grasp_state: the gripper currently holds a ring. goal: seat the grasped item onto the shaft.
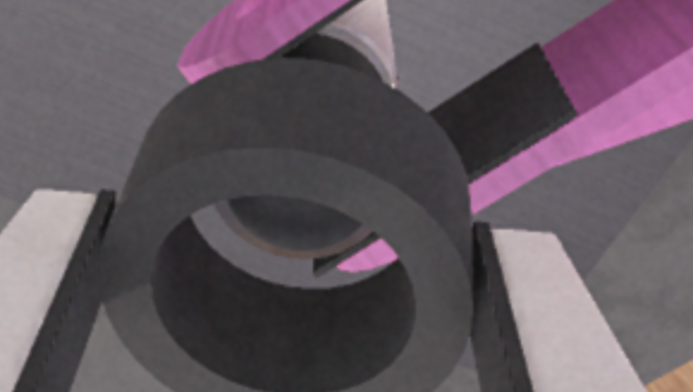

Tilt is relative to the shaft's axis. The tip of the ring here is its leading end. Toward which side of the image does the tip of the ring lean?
Right

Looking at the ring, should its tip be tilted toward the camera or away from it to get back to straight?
away

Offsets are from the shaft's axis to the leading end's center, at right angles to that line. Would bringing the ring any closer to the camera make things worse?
Yes

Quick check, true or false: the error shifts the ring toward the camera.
True
